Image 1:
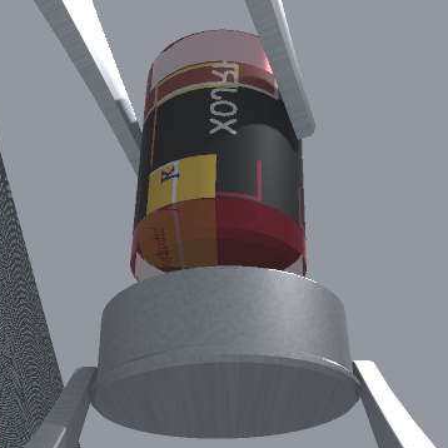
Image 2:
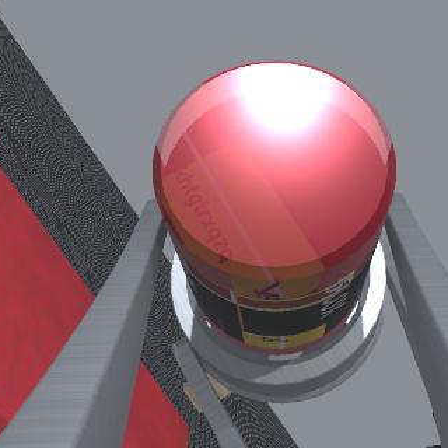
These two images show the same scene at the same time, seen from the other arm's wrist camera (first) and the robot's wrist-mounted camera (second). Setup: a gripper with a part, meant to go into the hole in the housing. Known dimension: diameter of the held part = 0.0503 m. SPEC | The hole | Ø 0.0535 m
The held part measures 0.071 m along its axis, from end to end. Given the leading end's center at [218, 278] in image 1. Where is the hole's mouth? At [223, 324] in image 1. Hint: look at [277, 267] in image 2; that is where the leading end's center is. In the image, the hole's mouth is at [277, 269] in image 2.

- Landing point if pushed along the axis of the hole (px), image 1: [218, 319]
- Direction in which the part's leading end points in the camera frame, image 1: [-0.02, 0.91, -0.41]
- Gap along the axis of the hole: 12.9 mm

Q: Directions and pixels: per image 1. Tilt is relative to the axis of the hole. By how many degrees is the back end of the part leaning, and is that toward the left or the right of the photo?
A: 2°, toward the right.
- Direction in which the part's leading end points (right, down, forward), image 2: [-0.01, 0.51, 0.86]
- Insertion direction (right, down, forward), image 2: [0.05, 0.53, 0.85]
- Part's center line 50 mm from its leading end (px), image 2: [275, 198]

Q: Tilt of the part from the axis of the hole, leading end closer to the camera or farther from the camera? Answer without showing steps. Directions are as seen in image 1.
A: Farther

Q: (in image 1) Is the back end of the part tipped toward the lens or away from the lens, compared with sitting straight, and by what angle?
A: Toward the lens, 2°
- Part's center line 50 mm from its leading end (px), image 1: [221, 137]
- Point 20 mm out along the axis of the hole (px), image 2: [273, 246]

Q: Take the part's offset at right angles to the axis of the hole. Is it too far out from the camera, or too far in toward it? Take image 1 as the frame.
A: Too far in toward the camera, 3.5 mm.

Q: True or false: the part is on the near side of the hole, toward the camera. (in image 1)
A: True
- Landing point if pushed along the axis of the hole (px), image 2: [279, 281]
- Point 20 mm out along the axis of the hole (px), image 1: [222, 262]

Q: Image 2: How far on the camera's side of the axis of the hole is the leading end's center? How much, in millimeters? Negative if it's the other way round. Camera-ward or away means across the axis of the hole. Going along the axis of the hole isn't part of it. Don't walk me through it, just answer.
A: +3.7

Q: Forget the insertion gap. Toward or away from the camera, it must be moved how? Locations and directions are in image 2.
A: Away from the camera

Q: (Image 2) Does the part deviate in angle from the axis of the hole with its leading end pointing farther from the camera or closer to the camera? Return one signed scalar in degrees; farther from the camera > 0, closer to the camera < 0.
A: +1
